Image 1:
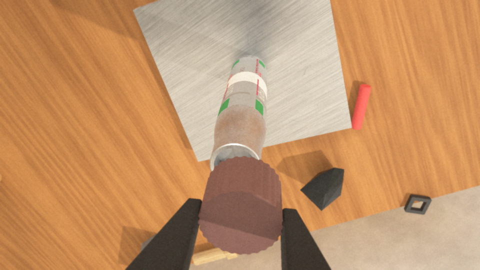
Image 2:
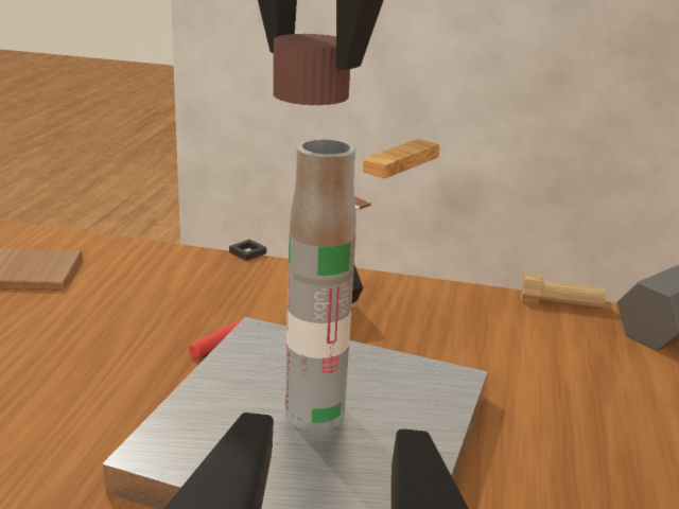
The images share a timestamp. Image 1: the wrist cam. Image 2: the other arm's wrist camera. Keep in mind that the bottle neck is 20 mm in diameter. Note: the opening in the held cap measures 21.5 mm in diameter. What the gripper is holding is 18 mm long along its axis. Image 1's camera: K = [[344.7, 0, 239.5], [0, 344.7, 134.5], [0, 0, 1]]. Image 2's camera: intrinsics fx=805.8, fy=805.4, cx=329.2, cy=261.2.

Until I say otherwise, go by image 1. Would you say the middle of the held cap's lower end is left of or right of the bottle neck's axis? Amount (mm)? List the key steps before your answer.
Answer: Leading end at (244, 187), bottle neck at (234, 166)
Gap along the axis ≈ 17.2 mm
Pushed straight on, it lands at (246, 159)
Its miss has a component of 11.0 px right
Scale that way ≈ 2.6 px/mm
Offset = 11.0 / 2.6 = 4.2 mm
Answer: 4.2 mm right

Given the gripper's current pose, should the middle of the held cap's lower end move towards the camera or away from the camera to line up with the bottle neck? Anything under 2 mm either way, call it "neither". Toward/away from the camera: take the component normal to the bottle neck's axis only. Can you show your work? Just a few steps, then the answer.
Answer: Image 1: leading end at (244, 187), bottle neck at (234, 166)
Image 2: leading end at (310, 95), bottle neck at (326, 146)
Let g be the gap along the axis, d the offset away from image 1's camera, and s the offset to the right in image 1
s ≈ 4.2 mm
In image 1 it looks 6.5 mm out along the axis: 0.57 g + 0.82 d - 0.02 s = 6.5
In image 2 it looks 16.4 mm out along the axis: 0.95 g + 0.22 d + 0.2 s = 16.4
Solving: g = 17.3 mm, d = -4.0 mm
Answer: away
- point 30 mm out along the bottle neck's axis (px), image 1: (226, 220)
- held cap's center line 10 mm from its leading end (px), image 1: (242, 206)
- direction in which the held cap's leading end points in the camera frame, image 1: [0.07, -0.49, 0.87]
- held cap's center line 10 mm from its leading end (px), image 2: (312, 65)
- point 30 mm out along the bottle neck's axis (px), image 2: (330, 57)
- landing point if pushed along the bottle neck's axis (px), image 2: (309, 146)

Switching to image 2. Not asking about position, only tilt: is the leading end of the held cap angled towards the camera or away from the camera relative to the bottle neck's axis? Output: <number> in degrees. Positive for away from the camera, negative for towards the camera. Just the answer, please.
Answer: 0

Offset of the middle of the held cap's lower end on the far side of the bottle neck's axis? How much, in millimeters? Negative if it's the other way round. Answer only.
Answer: 0.1
